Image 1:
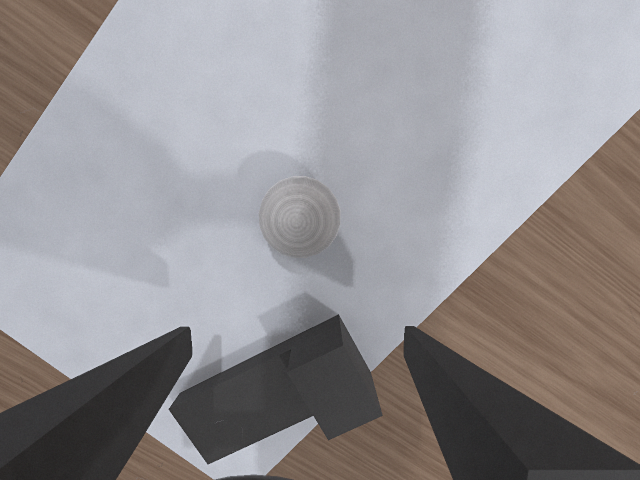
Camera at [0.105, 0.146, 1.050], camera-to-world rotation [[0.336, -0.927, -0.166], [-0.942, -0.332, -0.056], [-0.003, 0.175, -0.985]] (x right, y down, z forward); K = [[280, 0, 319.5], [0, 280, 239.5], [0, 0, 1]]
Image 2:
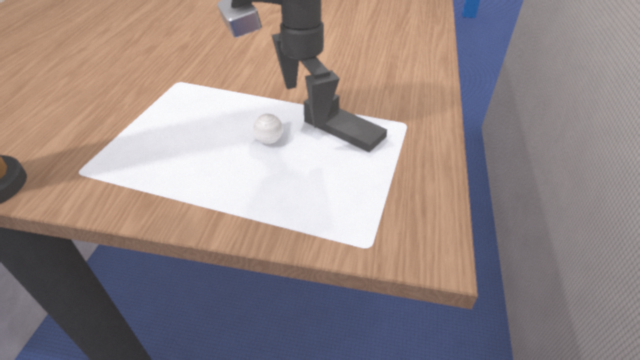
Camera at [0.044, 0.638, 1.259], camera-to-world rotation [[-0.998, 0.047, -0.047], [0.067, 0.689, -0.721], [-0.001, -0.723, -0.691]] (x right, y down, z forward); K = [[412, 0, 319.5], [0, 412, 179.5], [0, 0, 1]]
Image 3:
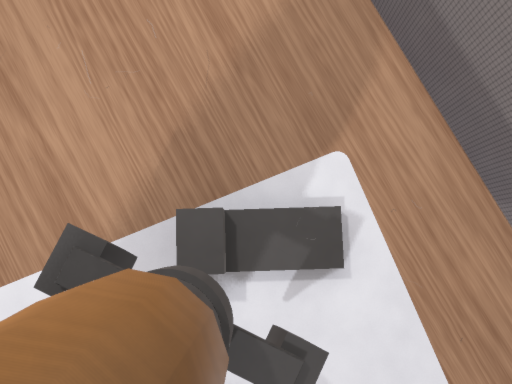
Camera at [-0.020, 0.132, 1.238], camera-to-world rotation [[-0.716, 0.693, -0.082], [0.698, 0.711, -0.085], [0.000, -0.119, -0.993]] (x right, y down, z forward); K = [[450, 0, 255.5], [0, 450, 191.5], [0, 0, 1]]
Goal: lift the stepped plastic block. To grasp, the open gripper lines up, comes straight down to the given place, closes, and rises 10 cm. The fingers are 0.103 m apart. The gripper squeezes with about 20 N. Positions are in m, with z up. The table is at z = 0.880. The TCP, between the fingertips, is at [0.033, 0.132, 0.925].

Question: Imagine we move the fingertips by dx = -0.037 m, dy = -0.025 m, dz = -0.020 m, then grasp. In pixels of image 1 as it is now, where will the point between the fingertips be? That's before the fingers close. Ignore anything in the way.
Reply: [321, 390]

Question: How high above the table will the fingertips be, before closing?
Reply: 0.024 m

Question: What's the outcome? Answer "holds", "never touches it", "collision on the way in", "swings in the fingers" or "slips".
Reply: holds

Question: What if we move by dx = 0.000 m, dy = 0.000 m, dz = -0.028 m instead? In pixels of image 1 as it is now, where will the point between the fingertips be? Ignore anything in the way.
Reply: [301, 314]

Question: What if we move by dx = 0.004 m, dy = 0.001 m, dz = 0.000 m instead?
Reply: [298, 332]

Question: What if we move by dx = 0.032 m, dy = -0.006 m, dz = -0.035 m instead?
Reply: [328, 265]

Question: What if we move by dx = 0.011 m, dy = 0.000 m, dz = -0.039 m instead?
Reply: [308, 291]
